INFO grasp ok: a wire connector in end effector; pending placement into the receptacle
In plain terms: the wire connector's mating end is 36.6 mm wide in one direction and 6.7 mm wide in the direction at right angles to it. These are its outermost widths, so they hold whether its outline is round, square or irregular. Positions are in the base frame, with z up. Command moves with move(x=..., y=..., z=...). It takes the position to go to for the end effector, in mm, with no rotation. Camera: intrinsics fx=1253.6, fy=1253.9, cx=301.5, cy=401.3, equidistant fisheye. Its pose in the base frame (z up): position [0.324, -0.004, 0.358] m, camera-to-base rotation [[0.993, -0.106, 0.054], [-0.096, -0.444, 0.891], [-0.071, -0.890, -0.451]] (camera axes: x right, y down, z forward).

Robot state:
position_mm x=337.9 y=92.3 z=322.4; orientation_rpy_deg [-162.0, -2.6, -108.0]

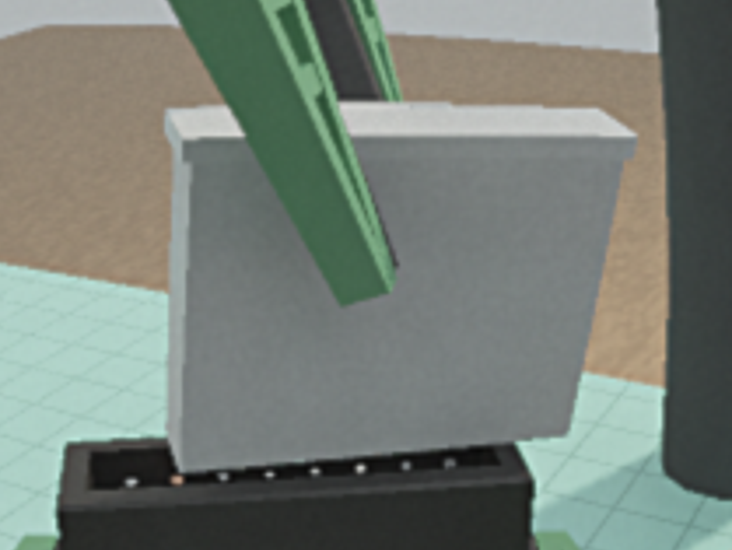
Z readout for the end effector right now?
322.4
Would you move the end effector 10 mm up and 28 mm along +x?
move(x=365.9, y=92.3, z=332.4)
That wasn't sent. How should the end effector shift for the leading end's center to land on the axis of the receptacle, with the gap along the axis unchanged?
move(x=330.7, y=92.9, z=322.8)
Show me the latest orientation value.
[-162.0, -2.6, -108.0]
